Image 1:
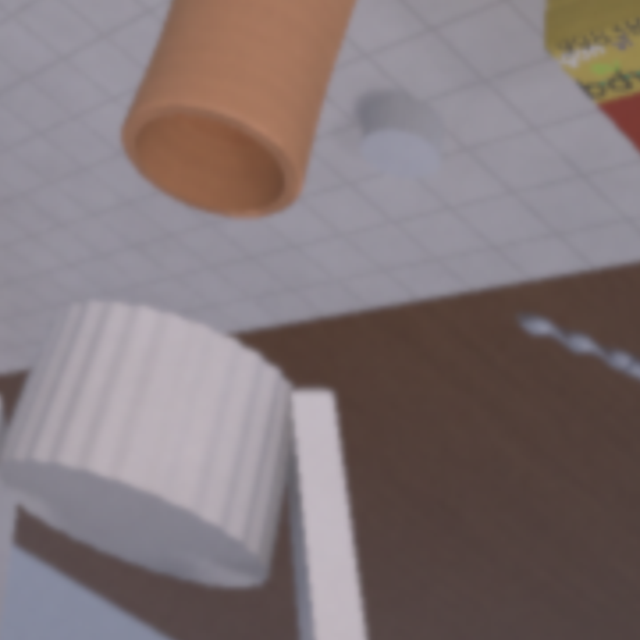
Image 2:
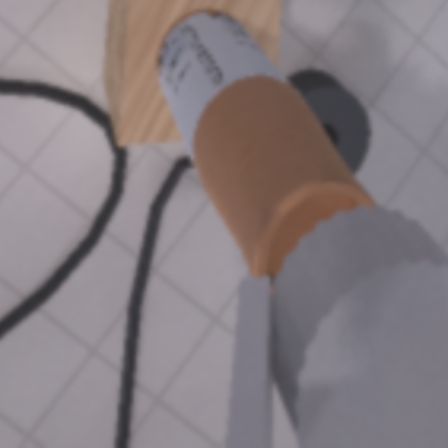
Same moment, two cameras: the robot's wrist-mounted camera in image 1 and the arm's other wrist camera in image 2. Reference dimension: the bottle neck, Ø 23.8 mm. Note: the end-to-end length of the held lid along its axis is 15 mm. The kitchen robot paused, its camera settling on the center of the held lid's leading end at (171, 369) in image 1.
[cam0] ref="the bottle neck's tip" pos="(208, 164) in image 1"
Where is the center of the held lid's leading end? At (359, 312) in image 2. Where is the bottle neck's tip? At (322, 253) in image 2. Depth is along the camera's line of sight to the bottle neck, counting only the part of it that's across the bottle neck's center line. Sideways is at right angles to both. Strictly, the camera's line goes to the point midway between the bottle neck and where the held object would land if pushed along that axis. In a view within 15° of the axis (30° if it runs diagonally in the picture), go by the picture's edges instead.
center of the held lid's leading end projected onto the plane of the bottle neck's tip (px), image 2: (308, 229)
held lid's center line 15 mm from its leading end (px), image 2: (402, 382)
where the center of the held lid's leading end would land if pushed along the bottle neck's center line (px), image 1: (227, 188)
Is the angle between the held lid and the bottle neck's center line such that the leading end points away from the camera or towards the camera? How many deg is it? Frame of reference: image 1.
towards, 1°
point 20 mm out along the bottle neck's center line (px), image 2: (367, 326)
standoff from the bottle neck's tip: 23.2 mm
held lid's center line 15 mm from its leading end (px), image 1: (126, 522)
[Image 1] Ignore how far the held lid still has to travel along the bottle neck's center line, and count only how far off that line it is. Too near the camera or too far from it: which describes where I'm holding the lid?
Too far from it.
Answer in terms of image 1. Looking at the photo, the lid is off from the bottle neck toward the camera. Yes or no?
No
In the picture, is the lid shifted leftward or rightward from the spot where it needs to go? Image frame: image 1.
It's shifted rightward.
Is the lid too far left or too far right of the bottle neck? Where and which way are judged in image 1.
right
